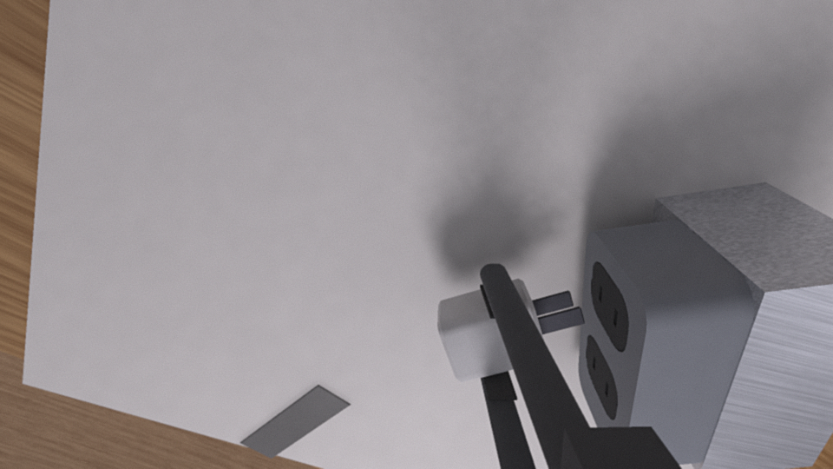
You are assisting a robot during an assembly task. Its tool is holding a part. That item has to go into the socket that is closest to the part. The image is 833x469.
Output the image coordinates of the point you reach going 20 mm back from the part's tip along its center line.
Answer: (522, 320)

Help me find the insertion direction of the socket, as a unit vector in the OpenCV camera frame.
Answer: [0.99, -0.14, -0.08]

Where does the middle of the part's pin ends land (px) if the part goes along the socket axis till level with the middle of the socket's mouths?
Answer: (604, 302)

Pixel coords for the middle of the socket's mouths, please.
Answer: (607, 305)

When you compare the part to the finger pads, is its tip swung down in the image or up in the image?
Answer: Up

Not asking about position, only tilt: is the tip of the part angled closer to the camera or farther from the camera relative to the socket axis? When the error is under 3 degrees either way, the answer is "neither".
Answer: Closer

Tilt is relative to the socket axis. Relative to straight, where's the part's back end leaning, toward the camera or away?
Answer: It's leaning away from the camera.

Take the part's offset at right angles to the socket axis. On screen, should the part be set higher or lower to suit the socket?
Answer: lower

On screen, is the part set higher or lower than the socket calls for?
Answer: higher

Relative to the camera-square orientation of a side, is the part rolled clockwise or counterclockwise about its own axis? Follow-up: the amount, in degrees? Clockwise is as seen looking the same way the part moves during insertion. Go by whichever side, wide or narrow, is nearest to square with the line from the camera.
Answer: 31 degrees clockwise

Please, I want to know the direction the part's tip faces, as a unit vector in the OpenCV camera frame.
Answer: [0.94, -0.30, -0.16]

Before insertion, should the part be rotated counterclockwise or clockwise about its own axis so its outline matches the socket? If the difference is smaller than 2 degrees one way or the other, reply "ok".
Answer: Clockwise

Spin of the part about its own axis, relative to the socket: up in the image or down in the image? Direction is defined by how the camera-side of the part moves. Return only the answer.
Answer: Up

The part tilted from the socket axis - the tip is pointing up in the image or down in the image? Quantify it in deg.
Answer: 8 degrees up

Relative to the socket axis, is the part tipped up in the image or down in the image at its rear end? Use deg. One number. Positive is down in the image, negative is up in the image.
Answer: +8

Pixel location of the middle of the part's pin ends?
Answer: (576, 306)

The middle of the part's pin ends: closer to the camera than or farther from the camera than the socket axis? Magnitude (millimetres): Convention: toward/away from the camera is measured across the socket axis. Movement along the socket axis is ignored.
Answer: 3.0 mm farther

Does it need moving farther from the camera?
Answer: No.
